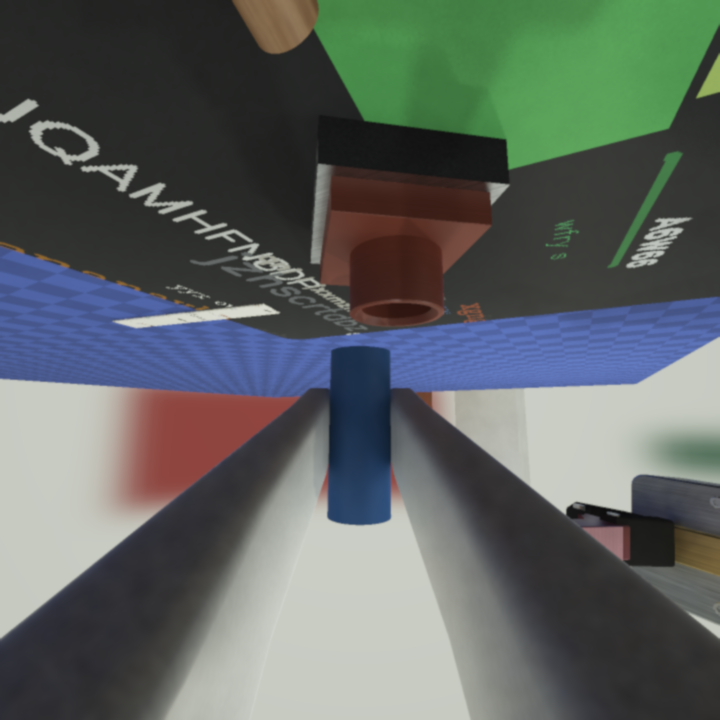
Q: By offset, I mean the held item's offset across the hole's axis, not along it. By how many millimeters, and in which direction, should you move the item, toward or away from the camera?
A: 13 mm toward the camera
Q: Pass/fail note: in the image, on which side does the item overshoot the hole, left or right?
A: Left
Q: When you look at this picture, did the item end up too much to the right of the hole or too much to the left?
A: left
